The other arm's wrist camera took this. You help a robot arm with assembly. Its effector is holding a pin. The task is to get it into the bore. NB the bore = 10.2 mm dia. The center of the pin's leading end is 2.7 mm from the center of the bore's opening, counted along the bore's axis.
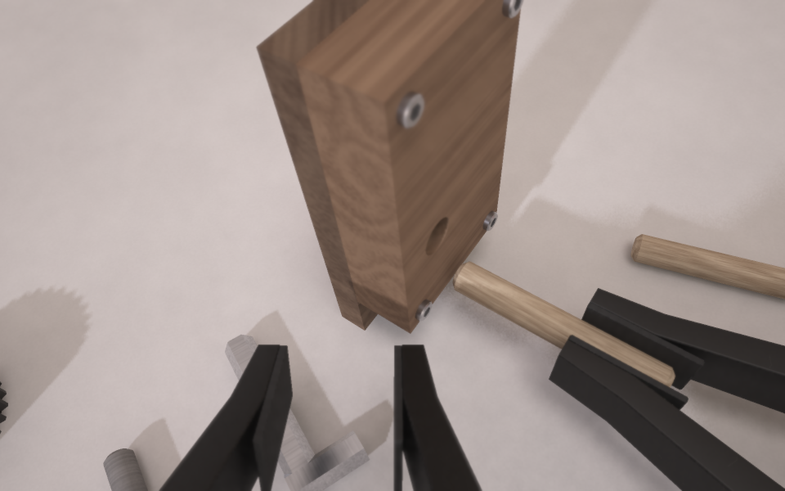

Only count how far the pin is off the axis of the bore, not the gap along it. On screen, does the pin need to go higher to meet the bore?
Yes
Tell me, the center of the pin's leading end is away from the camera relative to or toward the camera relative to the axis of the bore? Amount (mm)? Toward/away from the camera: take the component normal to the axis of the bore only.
away, 23 mm
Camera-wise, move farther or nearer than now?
Nearer
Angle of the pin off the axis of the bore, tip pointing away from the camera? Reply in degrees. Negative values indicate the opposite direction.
0.0
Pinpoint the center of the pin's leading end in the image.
(458, 273)
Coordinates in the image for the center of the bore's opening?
(437, 236)
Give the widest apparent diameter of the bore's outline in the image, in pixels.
43 px
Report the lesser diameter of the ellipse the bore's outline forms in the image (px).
14 px
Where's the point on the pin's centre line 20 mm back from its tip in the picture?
(524, 309)
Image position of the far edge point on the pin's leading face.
(461, 274)
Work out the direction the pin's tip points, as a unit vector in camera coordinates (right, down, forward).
[-0.81, -0.44, 0.37]
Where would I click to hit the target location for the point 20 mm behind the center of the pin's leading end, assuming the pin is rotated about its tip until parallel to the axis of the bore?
(524, 309)
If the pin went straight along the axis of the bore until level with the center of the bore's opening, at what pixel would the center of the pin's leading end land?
(450, 269)
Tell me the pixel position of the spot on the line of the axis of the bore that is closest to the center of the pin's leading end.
(447, 241)
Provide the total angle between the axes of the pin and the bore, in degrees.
0.0°
